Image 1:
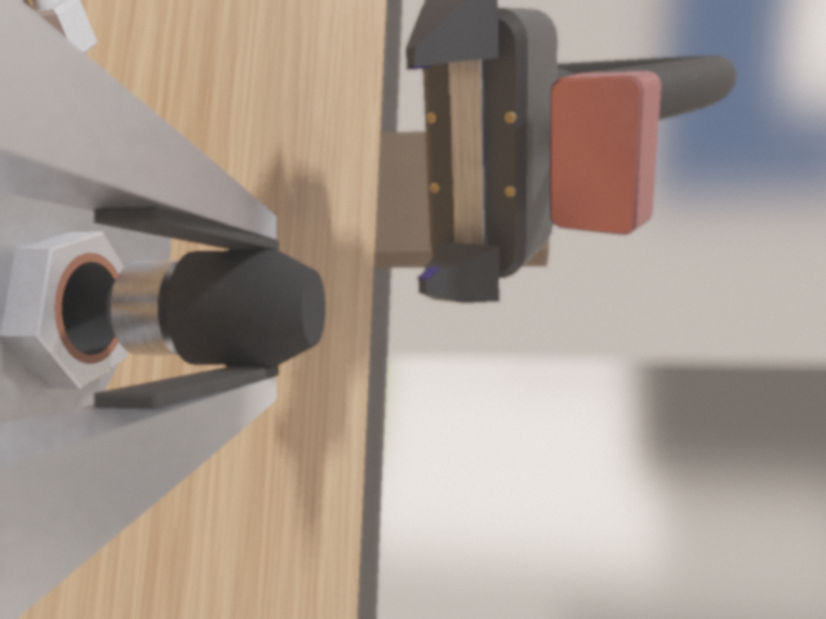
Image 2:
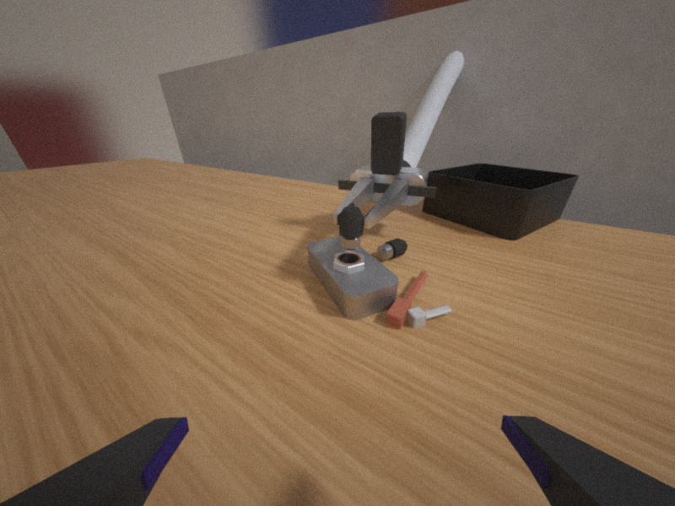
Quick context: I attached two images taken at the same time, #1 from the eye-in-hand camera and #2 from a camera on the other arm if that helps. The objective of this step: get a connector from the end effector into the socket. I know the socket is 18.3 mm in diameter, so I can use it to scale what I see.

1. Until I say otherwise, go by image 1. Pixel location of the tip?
x=126, y=307

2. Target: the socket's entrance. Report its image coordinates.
x=93, y=308

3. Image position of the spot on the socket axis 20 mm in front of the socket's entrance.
x=188, y=308

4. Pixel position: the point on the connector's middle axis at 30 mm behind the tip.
x=279, y=307

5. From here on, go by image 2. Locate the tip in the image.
x=350, y=247

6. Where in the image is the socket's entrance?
x=349, y=258

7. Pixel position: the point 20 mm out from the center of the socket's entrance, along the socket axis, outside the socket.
x=349, y=238

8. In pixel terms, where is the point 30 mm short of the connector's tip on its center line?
x=351, y=215

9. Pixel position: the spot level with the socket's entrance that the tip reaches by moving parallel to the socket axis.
x=350, y=256

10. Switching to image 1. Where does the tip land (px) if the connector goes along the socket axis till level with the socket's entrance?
x=79, y=307

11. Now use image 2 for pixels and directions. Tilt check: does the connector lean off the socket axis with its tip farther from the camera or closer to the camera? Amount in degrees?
0.0°

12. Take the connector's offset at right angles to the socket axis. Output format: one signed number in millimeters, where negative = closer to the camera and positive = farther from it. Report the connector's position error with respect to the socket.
3.7

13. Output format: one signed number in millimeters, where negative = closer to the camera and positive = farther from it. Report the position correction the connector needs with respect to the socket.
-3.7

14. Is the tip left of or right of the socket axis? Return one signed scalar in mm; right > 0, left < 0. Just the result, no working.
1.4
